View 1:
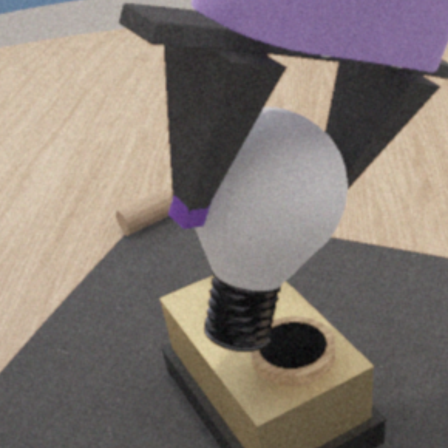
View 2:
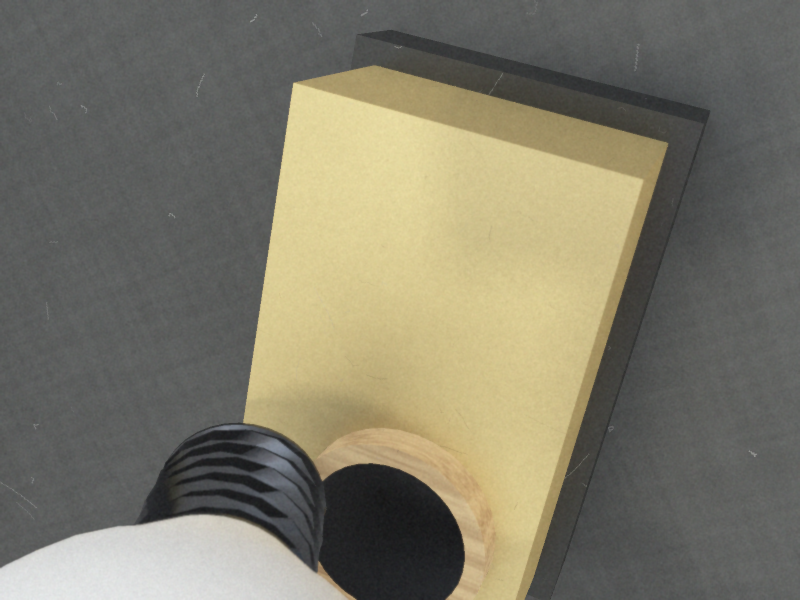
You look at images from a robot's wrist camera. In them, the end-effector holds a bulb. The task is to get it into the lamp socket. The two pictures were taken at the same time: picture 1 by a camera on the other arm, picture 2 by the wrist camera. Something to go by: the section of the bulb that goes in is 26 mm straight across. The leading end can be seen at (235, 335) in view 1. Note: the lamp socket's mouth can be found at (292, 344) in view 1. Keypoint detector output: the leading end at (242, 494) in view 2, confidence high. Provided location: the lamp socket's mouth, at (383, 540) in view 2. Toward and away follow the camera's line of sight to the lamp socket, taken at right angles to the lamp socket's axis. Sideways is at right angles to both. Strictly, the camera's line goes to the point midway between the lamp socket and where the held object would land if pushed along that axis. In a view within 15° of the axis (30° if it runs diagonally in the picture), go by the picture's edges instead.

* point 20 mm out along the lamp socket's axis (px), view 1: (289, 305)
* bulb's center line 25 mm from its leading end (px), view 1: (247, 276)
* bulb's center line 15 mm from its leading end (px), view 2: (225, 552)
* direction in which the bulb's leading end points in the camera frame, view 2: [0.00, -0.34, 0.94]
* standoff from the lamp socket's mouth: 11.1 mm
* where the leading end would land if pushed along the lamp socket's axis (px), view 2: (277, 461)
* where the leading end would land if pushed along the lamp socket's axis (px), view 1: (239, 356)

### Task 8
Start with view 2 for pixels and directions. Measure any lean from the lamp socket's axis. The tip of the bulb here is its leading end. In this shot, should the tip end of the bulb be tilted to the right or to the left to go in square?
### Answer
It should be tilted to the right.

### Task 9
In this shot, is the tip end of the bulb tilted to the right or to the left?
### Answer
It's tilted to the left.

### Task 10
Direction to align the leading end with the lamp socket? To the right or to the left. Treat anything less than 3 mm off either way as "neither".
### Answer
right

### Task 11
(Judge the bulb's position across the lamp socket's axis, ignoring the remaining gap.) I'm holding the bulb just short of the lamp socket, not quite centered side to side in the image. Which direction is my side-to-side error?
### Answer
Leftward.
